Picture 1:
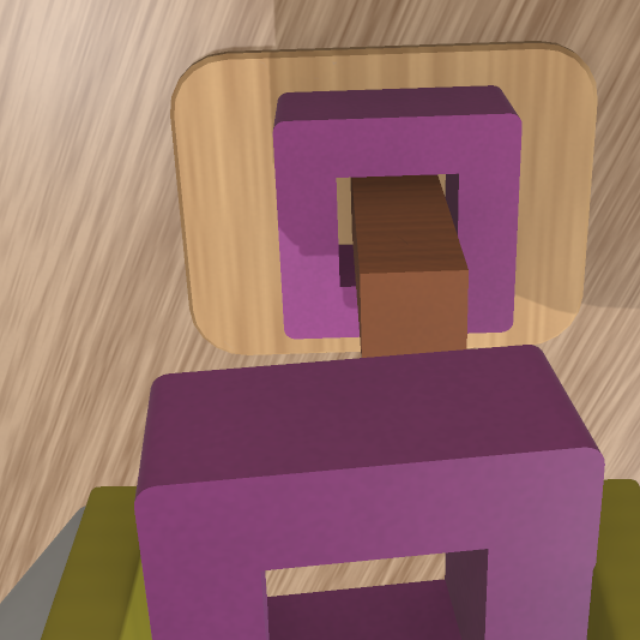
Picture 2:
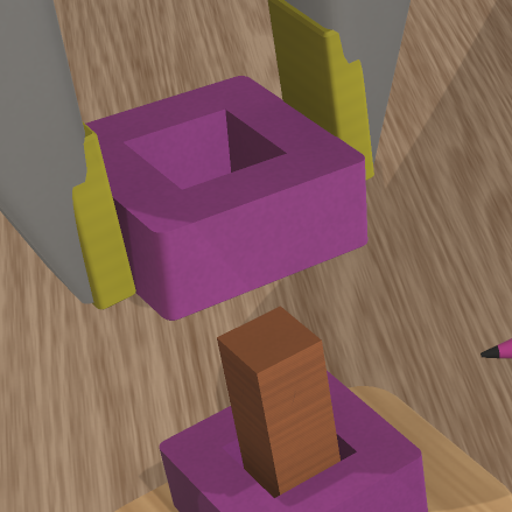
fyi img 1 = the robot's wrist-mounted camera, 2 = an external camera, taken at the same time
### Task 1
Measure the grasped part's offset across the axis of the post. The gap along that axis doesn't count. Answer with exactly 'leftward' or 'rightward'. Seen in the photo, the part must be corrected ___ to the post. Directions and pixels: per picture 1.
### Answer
rightward
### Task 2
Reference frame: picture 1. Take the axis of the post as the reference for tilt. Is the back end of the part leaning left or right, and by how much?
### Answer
Right, 5°
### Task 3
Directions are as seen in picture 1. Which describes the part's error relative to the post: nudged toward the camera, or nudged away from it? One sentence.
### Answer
It's nudged away from the camera.
